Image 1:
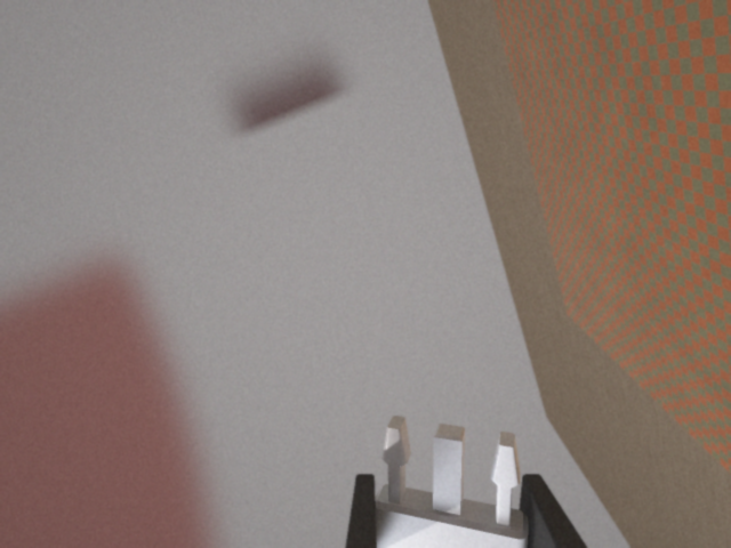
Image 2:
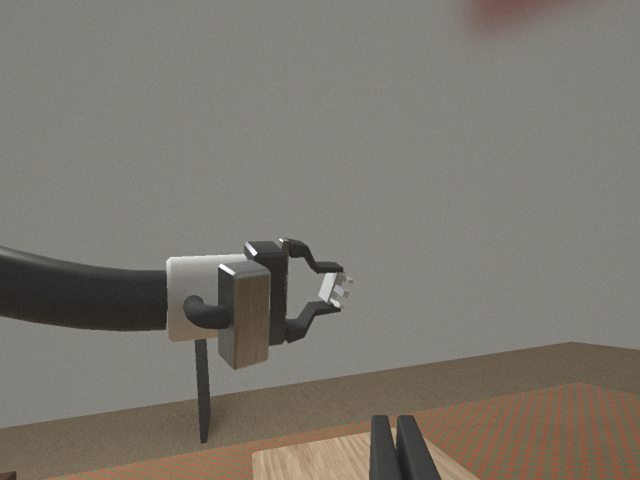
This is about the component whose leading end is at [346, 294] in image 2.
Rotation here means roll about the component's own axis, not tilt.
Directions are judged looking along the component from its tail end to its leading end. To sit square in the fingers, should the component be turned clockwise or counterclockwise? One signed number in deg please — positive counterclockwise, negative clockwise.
-18.6

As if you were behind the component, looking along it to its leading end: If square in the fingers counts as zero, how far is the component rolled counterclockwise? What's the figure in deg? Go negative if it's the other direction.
18.6

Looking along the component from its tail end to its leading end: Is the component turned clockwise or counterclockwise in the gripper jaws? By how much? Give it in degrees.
Counterclockwise, 18.6°

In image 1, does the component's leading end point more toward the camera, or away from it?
Toward

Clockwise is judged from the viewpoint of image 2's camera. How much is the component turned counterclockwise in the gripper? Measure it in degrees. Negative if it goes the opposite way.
-18.6
